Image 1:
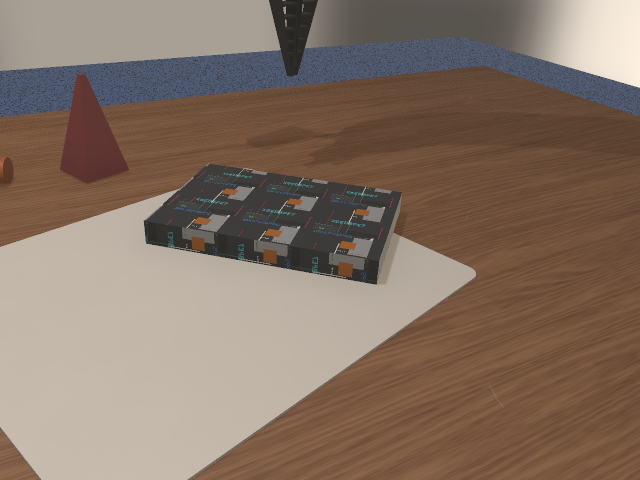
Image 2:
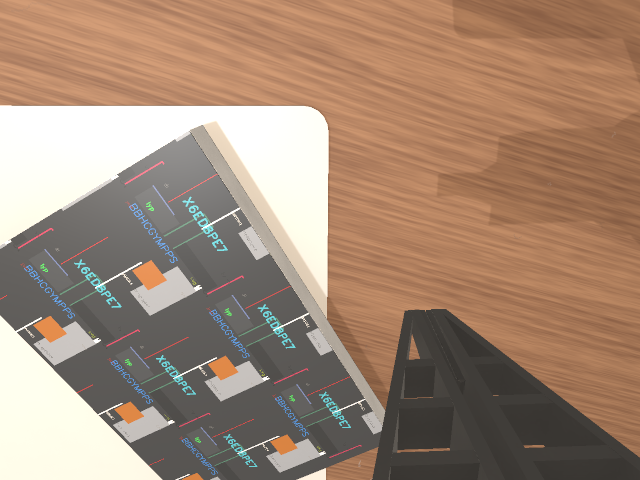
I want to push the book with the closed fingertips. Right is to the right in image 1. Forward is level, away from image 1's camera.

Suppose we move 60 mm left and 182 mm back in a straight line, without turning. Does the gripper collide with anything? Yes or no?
No
